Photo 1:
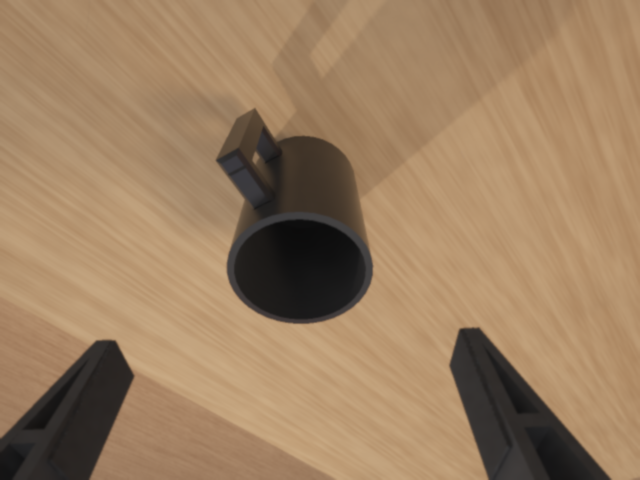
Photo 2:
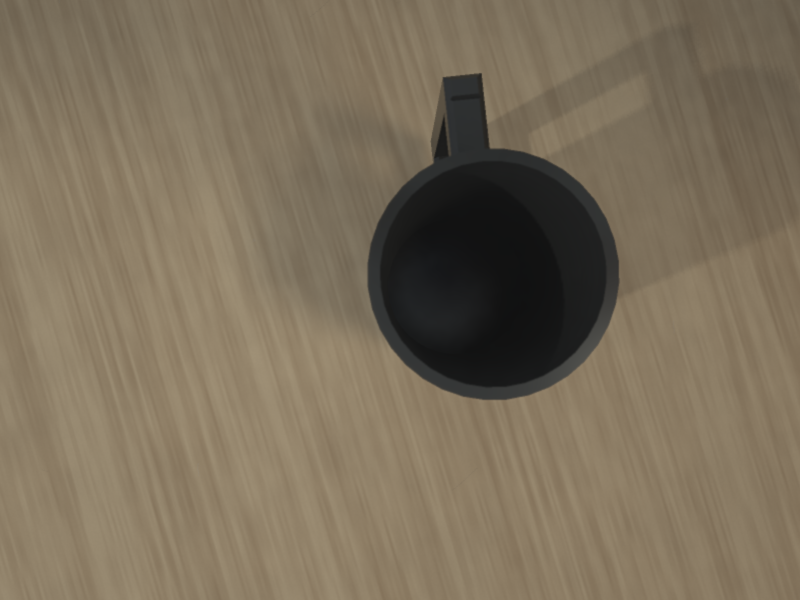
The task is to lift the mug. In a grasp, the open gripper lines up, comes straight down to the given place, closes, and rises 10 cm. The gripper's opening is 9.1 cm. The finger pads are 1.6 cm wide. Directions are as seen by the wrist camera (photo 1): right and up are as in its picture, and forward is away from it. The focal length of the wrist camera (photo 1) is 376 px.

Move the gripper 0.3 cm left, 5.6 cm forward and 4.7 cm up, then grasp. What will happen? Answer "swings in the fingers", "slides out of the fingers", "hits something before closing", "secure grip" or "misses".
slides out of the fingers

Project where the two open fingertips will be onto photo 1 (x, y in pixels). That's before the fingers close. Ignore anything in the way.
[186, 205] and [399, 198]

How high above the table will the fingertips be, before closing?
8.5 cm

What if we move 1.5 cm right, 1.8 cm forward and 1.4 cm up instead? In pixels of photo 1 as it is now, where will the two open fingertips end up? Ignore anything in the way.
[201, 298] and [481, 289]

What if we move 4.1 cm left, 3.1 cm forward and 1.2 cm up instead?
[56, 299] and [308, 290]

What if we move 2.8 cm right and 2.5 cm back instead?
[195, 396] and [628, 381]

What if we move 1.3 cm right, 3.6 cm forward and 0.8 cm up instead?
[211, 306] and [453, 298]
